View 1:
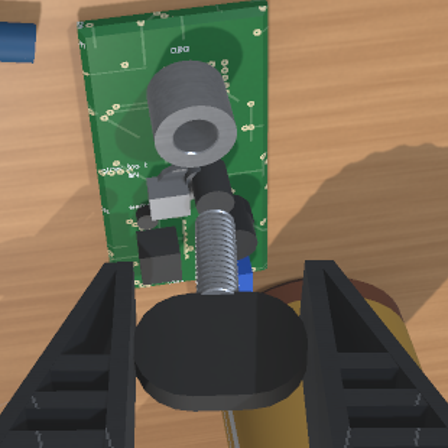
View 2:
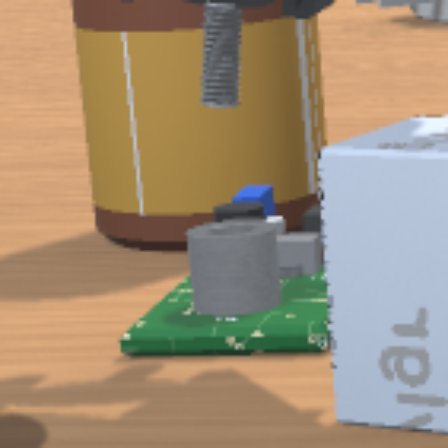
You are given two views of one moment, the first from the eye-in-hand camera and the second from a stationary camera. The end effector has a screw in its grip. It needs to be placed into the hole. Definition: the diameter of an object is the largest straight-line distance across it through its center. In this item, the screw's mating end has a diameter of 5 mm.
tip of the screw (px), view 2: (219, 104)
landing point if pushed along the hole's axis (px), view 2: (230, 229)
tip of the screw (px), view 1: (214, 222)
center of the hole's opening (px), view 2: (231, 229)

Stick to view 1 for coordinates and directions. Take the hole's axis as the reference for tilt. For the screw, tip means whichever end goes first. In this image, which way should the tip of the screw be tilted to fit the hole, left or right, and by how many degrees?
Left, 7 degrees

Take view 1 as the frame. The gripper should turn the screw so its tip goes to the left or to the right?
So the tip goes to the left.

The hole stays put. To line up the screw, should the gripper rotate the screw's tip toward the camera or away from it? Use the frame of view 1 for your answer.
Rotate the tip 2° toward the camera.
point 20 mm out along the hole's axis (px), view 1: (221, 251)
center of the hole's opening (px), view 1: (195, 137)
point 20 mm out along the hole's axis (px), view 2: (216, 66)
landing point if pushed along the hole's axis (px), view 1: (195, 136)
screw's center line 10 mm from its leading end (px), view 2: (222, 20)
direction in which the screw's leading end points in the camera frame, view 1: [0.00, -0.60, 0.80]
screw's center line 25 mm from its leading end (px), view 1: (222, 402)

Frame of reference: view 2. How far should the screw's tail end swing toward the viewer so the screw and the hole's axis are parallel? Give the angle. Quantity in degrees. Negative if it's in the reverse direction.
-3
